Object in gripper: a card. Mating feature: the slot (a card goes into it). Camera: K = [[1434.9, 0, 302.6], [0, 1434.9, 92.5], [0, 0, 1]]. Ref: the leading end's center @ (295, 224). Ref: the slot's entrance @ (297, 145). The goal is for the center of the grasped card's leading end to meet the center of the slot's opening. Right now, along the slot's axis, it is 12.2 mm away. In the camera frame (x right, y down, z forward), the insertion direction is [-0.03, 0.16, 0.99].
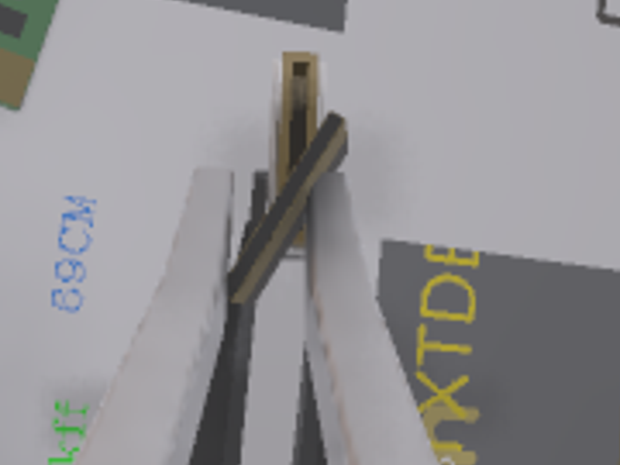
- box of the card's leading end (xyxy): [240, 144, 348, 305]
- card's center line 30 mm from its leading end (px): (282, 206)
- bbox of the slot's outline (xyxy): [285, 61, 309, 230]
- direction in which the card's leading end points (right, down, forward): [0.04, 0.16, 0.99]
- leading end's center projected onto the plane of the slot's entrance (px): (293, 230)
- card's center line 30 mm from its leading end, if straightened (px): (300, 206)
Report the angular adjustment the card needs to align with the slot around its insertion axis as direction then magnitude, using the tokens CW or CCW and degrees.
CCW 29
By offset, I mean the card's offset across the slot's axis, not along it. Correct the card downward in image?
No
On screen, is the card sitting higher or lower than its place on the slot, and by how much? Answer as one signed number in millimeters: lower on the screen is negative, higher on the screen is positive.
-12 mm
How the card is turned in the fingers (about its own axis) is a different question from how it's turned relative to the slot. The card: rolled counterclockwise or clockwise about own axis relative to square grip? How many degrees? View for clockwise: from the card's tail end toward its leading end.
clockwise, 29°
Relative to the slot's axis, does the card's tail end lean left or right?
left
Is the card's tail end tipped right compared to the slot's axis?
no
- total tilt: 4°
